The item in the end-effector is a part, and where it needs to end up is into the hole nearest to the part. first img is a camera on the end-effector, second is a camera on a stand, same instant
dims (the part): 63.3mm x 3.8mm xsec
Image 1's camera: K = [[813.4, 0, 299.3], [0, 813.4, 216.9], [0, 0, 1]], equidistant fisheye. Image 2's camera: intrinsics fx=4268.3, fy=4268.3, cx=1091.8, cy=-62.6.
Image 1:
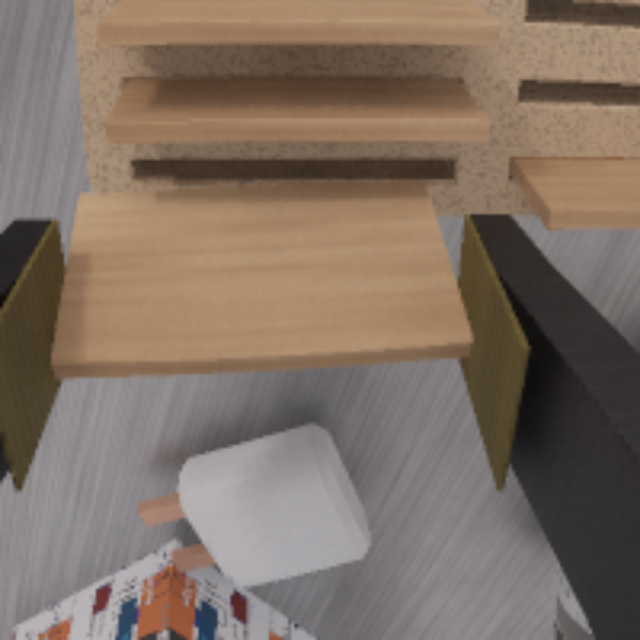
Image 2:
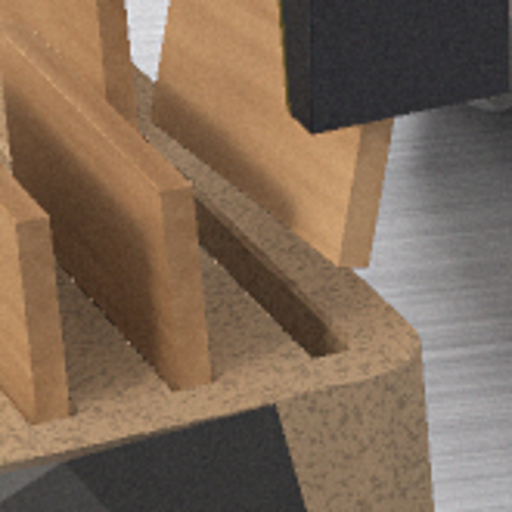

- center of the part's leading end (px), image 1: (252, 193)
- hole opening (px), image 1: (294, 170)
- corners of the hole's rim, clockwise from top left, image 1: (130, 160), (456, 159), (454, 180), (132, 182)
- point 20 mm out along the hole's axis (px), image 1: (297, 213)
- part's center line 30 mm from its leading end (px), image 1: (260, 315)
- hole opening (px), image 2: (240, 258)
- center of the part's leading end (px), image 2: (253, 191)
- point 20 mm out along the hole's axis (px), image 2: (225, 103)
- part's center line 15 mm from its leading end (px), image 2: (274, 69)
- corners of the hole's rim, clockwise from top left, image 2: (137, 177), (172, 169), (353, 347), (314, 356)
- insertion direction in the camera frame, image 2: [0.02, 0.95, 0.33]
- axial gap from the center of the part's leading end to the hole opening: 11 mm
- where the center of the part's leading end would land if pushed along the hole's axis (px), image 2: (261, 280)
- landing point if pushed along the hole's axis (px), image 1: (253, 169)
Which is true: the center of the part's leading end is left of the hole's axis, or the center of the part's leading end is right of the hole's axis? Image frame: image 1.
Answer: left
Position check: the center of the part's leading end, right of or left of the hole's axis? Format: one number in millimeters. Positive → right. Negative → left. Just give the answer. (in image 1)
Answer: -8
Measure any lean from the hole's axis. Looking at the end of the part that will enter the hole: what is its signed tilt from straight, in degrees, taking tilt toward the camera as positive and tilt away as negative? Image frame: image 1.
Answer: 16°
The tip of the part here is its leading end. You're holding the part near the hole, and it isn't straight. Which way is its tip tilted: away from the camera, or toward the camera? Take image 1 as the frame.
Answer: toward
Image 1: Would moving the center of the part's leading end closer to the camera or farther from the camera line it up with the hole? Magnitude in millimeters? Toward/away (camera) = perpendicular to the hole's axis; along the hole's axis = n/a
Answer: 0 mm
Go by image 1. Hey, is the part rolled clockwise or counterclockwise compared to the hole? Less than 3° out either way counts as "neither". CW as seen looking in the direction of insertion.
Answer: neither
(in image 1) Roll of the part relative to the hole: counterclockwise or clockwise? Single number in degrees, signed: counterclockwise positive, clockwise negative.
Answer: 1
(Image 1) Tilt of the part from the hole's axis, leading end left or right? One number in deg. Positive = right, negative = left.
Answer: -3
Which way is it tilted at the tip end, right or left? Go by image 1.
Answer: left
